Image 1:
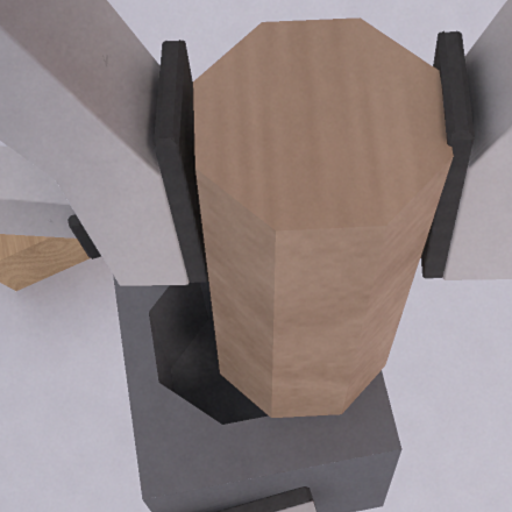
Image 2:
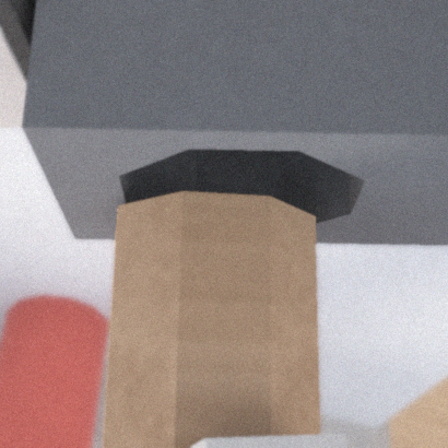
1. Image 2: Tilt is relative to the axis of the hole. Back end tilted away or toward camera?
away
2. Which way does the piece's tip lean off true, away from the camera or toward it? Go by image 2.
Toward
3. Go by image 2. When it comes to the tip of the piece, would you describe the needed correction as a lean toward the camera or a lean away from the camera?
Away
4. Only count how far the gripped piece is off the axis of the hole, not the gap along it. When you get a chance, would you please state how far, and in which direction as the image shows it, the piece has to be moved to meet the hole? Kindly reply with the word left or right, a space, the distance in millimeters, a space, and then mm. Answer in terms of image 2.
right 2.7 mm
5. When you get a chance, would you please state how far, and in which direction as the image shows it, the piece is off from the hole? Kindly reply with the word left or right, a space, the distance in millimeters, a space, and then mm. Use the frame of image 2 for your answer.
left 2.7 mm
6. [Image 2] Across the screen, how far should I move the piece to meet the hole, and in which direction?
2.7 mm to the right
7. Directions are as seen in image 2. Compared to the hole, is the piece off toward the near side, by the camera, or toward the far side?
Toward the far side, 6.4 mm.
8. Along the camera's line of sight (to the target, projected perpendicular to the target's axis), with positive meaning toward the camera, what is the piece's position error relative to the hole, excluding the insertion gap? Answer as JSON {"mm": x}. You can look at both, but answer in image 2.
{"mm": -6.4}
